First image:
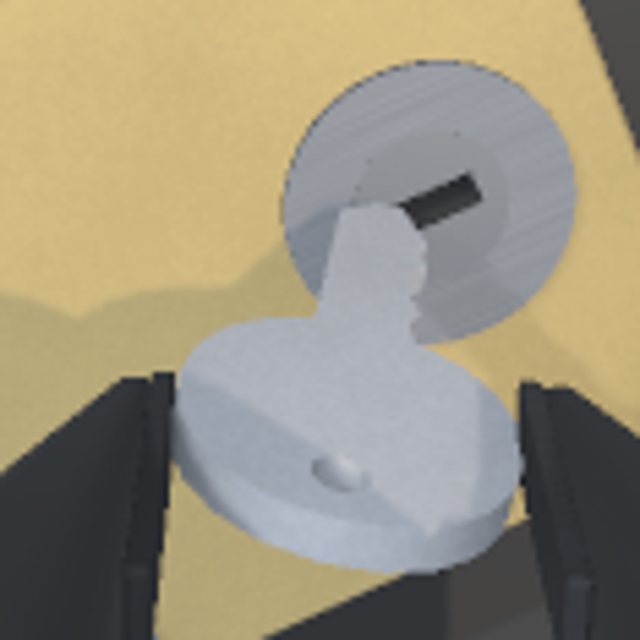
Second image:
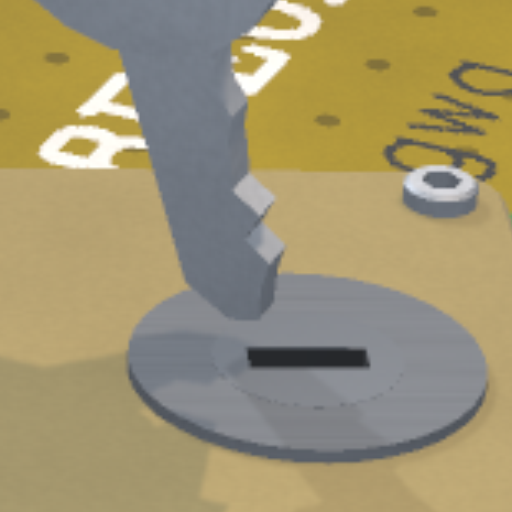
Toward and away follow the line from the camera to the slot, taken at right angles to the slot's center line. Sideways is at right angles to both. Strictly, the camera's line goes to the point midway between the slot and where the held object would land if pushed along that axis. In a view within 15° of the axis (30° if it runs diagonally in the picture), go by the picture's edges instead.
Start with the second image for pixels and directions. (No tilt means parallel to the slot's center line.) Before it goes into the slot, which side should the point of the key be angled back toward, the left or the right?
It should be angled back toward the left.
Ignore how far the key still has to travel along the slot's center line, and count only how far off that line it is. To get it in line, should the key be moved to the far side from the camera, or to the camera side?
To the camera side, 1.4 mm.
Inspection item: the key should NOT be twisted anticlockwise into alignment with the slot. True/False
False
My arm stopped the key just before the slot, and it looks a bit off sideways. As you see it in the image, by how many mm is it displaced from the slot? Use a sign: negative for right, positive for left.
+4.4 mm
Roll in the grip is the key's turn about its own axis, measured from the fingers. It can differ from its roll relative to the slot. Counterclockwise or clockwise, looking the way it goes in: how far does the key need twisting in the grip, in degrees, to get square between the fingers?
counterclockwise, 11 degrees
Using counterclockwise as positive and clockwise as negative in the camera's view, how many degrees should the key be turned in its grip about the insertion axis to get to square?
+11°
